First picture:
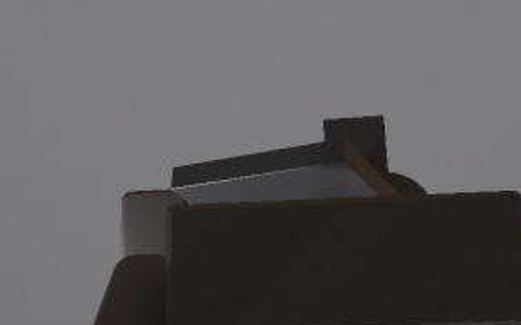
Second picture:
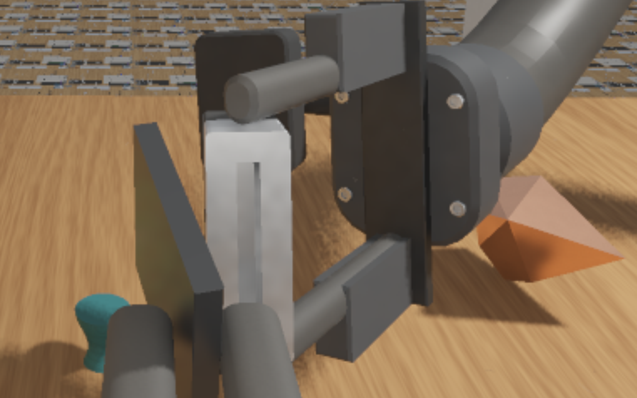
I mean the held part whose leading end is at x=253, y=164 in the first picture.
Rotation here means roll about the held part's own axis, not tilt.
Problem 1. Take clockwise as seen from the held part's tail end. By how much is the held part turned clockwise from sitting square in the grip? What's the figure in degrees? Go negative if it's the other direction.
1.3
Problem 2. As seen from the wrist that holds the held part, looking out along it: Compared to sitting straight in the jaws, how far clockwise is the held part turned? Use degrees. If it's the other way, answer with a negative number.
1.3
